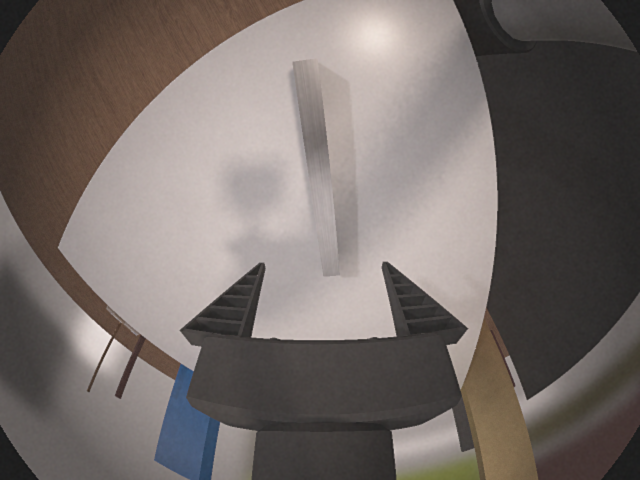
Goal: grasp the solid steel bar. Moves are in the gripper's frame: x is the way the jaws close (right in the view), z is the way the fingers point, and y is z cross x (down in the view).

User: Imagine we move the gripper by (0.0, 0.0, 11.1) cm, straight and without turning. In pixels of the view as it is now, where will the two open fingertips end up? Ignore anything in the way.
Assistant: (288, 188) and (357, 188)

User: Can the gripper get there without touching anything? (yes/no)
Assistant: yes
